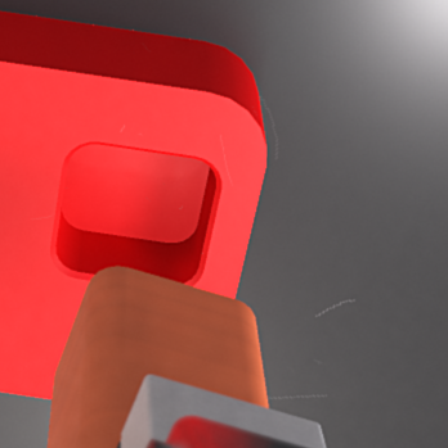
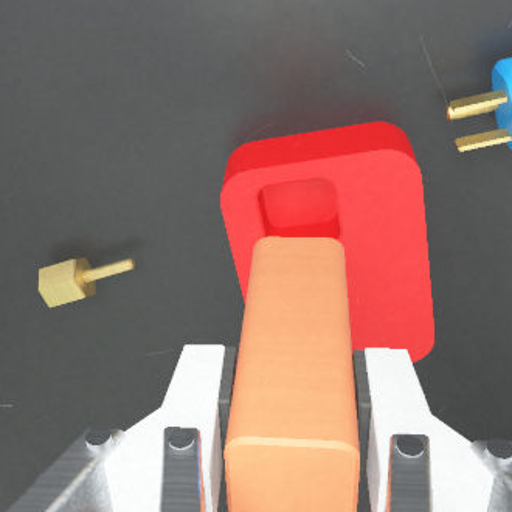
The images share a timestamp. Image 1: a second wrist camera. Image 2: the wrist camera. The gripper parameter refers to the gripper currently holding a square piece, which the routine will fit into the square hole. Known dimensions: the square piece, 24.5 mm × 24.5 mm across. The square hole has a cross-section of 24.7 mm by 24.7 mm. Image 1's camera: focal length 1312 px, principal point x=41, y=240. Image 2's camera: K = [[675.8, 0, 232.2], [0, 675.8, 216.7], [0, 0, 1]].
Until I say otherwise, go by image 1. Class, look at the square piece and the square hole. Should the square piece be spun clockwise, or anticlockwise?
anticlockwise
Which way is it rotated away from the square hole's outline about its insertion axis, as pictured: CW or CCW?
CW
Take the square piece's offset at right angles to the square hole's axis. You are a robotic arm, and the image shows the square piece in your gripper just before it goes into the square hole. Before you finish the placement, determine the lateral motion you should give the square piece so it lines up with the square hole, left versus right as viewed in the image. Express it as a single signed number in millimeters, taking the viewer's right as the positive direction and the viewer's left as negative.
-3.5 mm
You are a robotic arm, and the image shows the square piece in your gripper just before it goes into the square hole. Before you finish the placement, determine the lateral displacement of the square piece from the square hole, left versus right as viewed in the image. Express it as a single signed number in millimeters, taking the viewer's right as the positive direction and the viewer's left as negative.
+3.5 mm
